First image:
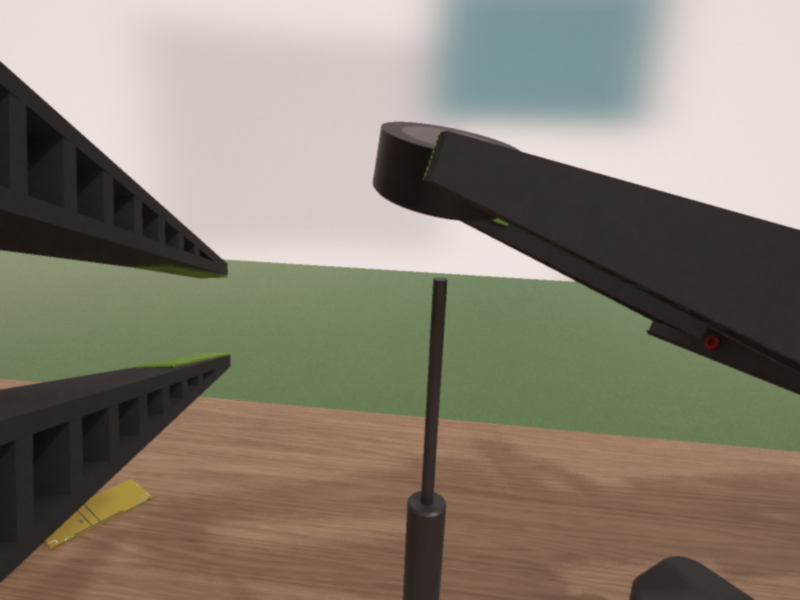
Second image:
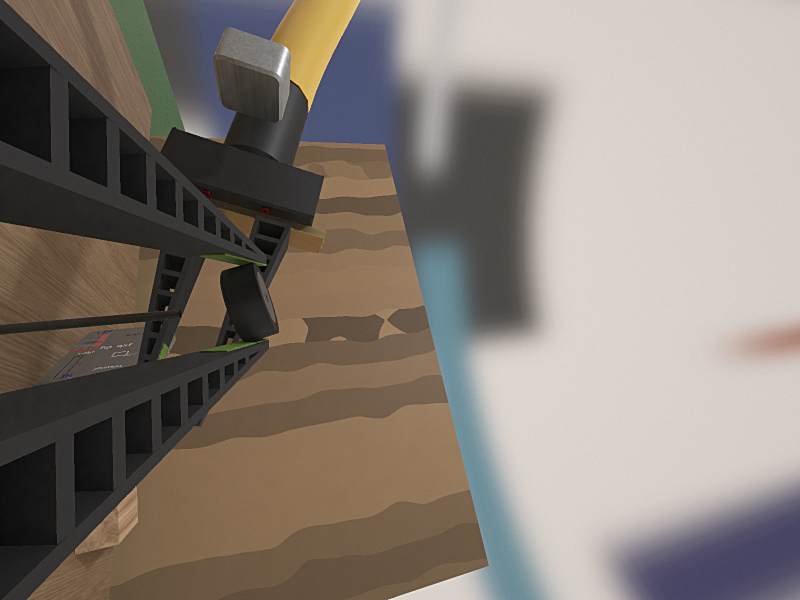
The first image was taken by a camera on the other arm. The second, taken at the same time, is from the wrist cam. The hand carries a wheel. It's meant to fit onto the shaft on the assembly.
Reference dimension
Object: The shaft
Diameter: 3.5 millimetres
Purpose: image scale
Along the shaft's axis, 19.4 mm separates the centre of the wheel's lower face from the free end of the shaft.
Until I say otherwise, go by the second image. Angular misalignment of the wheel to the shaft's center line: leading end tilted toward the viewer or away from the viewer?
away
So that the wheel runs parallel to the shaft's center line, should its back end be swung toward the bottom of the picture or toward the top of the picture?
down
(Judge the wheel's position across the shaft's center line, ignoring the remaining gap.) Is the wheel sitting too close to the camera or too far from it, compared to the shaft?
Too far
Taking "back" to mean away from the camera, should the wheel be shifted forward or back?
forward
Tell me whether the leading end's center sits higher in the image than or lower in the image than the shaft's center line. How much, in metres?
0.0008 m higher
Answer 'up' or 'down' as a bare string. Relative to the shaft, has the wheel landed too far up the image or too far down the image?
up
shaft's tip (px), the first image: (440, 279)
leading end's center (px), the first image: (439, 197)
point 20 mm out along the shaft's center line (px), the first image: (445, 194)
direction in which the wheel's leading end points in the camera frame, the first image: [-0.18, 0.87, 0.46]
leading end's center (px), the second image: (234, 307)
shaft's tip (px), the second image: (180, 314)
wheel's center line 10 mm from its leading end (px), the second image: (259, 299)
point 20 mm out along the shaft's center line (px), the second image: (235, 309)
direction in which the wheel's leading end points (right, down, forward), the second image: [-0.93, 0.31, -0.21]
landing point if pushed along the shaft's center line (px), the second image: (181, 312)
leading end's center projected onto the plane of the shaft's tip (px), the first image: (434, 280)
